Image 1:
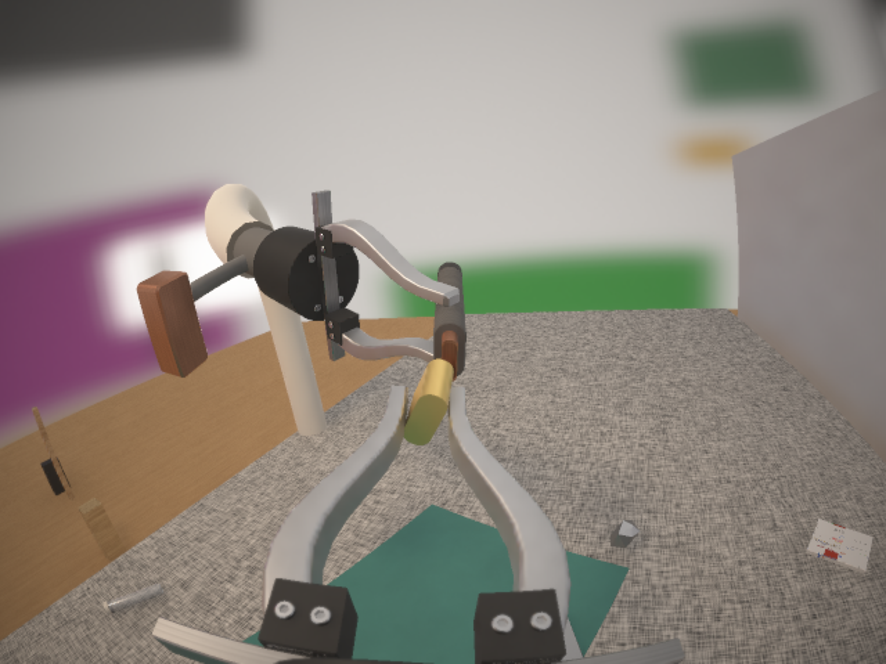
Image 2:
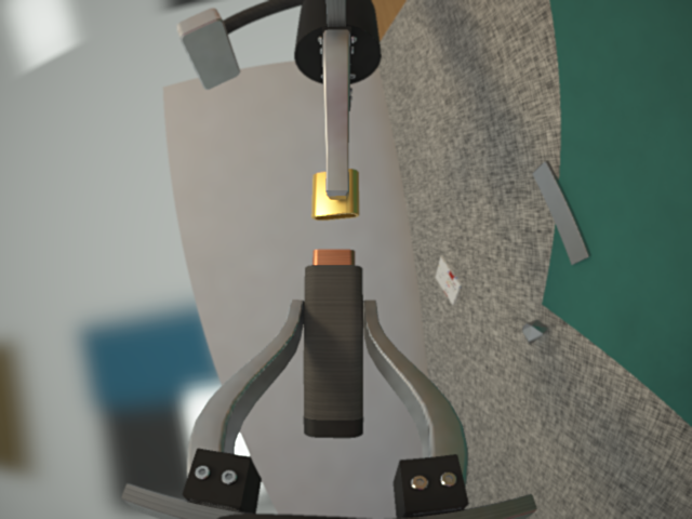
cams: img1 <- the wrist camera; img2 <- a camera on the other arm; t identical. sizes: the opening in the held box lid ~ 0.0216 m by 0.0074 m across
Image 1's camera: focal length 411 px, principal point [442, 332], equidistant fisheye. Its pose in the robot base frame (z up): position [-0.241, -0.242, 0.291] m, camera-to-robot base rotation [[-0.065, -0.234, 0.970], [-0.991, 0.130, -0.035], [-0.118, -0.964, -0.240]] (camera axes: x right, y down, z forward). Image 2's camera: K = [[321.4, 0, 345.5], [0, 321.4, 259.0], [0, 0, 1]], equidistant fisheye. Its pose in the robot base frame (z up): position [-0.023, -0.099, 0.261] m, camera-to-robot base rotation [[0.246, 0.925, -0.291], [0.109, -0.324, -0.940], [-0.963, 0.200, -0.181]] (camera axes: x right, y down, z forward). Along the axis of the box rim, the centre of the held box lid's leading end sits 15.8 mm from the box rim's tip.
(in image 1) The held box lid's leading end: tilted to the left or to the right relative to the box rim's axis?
Right
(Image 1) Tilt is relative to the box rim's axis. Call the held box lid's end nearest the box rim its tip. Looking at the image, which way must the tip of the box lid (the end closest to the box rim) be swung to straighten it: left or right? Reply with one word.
left
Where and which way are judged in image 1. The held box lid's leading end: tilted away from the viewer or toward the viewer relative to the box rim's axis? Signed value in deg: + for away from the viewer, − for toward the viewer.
0
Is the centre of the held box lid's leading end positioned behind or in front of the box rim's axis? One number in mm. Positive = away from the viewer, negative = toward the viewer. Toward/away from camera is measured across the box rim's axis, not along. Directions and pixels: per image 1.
0.8
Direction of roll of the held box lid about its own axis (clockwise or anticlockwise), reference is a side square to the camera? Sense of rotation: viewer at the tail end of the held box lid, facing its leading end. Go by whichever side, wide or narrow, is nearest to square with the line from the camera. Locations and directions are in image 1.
Clockwise
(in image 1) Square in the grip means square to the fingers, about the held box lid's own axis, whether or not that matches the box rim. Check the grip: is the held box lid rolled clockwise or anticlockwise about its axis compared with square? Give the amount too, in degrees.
Clockwise, 22°
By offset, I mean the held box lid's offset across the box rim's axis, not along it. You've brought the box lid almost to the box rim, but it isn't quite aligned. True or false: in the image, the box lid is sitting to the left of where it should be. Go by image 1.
True
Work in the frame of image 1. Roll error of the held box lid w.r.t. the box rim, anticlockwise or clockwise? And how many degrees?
Clockwise, 22°
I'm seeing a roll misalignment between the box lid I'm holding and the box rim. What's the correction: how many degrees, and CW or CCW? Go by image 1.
22° CCW
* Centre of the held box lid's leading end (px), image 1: [433, 384]
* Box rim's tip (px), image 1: [449, 361]
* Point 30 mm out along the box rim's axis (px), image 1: [449, 405]
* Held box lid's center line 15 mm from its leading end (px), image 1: [427, 407]
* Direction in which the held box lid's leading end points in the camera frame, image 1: [0.12, -0.46, 0.88]
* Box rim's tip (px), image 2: [333, 251]
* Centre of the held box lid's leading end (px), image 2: [335, 217]
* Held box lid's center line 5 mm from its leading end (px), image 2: [335, 207]
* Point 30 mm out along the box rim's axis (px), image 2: [334, 196]
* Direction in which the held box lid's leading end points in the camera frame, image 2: [0.00, 0.99, -0.12]
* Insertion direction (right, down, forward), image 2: [0.00, 0.98, -0.22]
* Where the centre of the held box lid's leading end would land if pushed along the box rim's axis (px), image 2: [334, 247]
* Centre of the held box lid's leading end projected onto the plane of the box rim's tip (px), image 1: [434, 362]
